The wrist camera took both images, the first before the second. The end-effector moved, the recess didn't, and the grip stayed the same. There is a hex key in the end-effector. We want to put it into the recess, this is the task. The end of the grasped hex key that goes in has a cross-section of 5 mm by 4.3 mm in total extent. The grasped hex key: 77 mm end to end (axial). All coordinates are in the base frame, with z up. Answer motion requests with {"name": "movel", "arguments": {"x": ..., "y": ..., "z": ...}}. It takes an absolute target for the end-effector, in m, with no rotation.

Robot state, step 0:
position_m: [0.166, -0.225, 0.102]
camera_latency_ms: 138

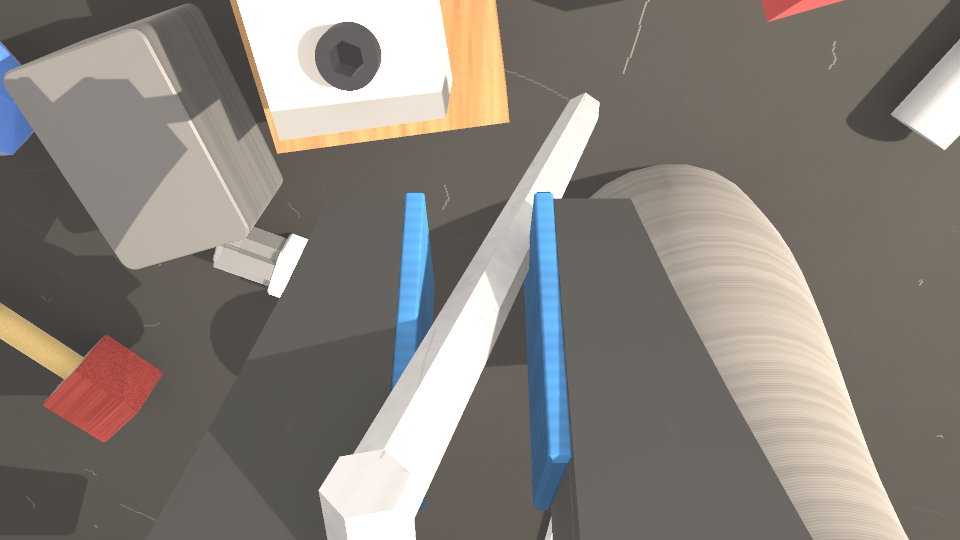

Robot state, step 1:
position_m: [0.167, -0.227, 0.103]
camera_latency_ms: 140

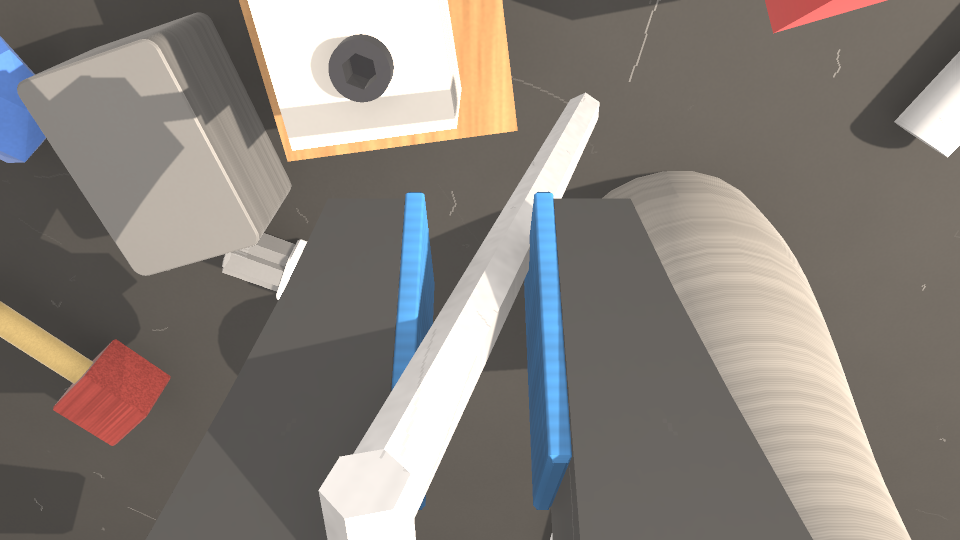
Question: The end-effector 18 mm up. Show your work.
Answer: Now at [0.167, -0.227, 0.103]
Move by [0.000, 0.000, 0.018]
x: 0.167 + 0.000 = 0.167
y: -0.227 + 0.000 = -0.227
z: 0.103 + 0.018 = 0.121
Answer: {"name": "movel", "arguments": {"x": 0.167, "y": -0.227, "z": 0.121}}
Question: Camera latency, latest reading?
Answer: 140 ms
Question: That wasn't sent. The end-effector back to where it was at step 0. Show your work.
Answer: Now at [0.167, -0.227, 0.103]
Move by [-0.001, 0.002, -0.001]
x: 0.167 - 0.001 = 0.166
y: -0.227 + 0.002 = -0.225
z: 0.103 - 0.001 = 0.102
Answer: {"name": "movel", "arguments": {"x": 0.166, "y": -0.225, "z": 0.102}}
